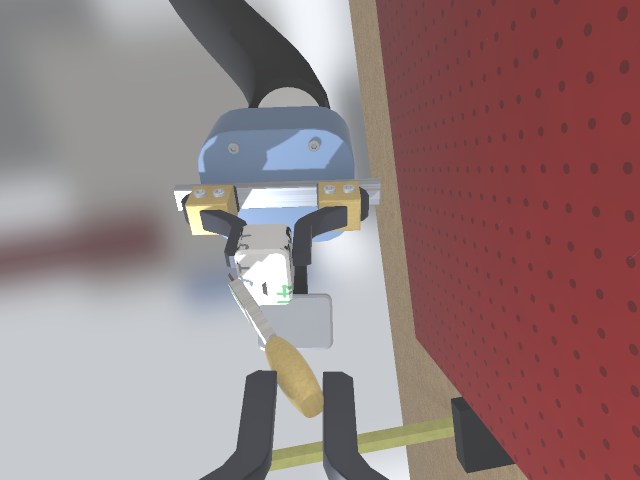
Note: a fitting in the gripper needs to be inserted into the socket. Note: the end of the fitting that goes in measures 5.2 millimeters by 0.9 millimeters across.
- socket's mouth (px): [264, 288]
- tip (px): [231, 279]
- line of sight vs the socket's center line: 42 deg
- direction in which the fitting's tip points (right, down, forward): [-0.44, -0.34, 0.83]
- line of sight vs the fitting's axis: 29 deg
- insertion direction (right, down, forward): [0.00, -0.57, 0.82]

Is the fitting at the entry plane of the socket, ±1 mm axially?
yes
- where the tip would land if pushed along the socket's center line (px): [231, 277]
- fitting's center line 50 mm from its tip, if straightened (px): [197, 413]

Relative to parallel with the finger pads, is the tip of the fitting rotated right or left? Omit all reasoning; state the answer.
left

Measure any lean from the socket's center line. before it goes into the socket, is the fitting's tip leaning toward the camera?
no

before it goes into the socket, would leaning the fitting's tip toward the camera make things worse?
no

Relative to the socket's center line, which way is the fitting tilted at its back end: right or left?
right

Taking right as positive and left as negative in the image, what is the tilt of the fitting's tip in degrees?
-22°

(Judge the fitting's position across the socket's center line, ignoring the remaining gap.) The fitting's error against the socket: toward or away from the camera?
Toward

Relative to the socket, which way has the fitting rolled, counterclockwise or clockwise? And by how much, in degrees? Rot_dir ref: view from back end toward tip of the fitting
counterclockwise, 14 deg

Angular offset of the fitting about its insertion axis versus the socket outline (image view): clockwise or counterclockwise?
counterclockwise
